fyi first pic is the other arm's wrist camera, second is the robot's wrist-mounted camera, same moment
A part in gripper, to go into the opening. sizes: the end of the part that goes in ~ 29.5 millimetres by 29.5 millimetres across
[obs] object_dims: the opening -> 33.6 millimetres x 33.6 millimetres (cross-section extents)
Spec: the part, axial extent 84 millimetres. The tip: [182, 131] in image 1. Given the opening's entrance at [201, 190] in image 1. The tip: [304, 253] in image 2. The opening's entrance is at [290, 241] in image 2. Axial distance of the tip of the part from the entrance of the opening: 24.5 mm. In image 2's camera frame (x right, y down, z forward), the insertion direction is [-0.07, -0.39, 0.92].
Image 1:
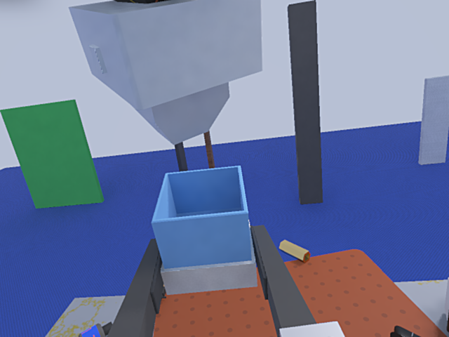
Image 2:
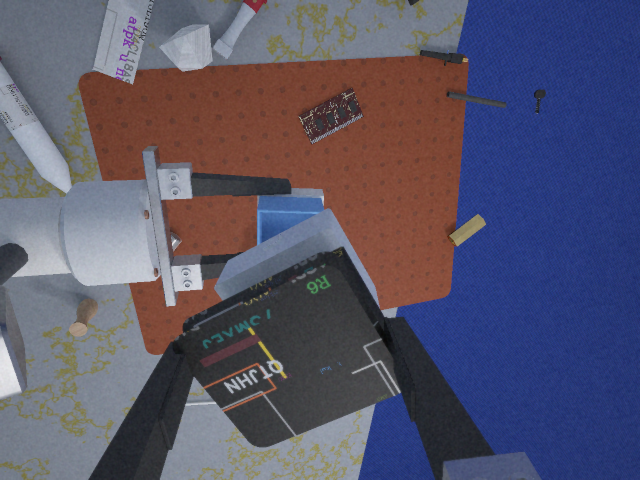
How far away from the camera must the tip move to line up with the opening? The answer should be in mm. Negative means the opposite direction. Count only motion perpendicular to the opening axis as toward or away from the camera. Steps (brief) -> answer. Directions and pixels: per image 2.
Image 2: tip at [304, 253], opening at [290, 241]
Image 1: tip at [182, 131], opening at [201, 190]
Let g be the gap along the axis, d the offset away from image 2's camera, and s the offset to the right in image 2
s ≈ 7.3 mm
In image 2 it looks 5.6 mm out along the axis: 0.39 g + 0.92 d - 0.04 s = 5.6
In image 1 it looks 24.6 mm out along the axis: 0.84 g - 0.03 d + 0.54 s = 24.6
Solving: g = 24.5 mm, d = -4.0 mm
Final answer: +4.0

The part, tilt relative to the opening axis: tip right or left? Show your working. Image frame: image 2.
Tip at [304, 253]
50 mm back along its center line: [298, 306]
If it were straight, that would be at [309, 307]
The difference has a component of 11.4 px left
At about 2.59 px/mm, that's 11.4 / 2.59 = 4.4 mm
Its rear end leans asin(4.4 / 50) = 5° that way, so its tip points right
Final answer: Right

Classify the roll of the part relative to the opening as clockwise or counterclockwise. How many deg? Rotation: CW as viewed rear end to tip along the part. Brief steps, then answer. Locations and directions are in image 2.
Across its tip, its midline runs from [291, 259] to [318, 246]
Matched to the opening, that would run from [289, 252] to [320, 253]
So it's rolled about 32° counterclockwise
Final answer: Counterclockwise, 32°

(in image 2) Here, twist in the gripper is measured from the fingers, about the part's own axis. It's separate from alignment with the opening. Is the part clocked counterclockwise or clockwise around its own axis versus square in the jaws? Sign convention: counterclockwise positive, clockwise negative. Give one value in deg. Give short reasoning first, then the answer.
Across its tip, its midline runs from [291, 259] to [318, 246]
Square in the fingers, that would run from [289, 254] to [320, 251]
So it's rolled about 25° counterclockwise
Final answer: +25
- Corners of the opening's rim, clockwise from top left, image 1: [167, 174], [237, 166], [244, 210], [155, 219]
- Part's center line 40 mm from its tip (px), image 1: [160, 22]
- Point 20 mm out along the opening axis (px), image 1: [194, 147]
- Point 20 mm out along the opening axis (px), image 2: [290, 257]
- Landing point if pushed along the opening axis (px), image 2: [303, 234]
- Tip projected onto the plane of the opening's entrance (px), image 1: [191, 182]
